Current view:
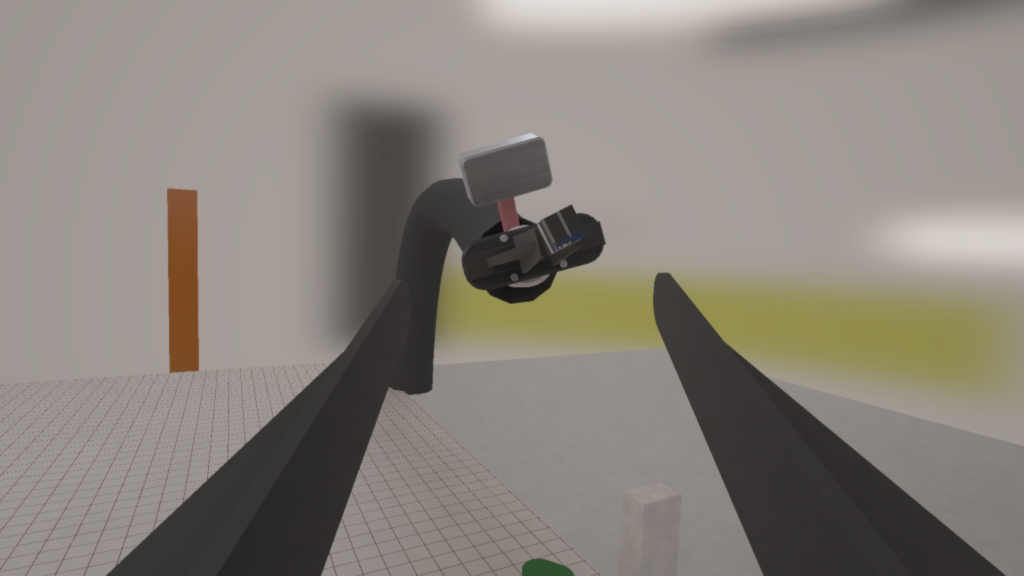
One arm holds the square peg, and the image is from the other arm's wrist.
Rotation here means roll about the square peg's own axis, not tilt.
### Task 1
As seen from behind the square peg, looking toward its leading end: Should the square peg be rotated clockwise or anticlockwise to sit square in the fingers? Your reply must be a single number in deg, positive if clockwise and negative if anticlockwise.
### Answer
-11.8
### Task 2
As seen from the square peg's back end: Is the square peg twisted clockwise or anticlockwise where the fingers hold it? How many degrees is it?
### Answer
11.8° clockwise
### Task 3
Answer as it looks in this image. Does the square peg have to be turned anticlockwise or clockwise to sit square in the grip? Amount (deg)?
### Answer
11.8° clockwise
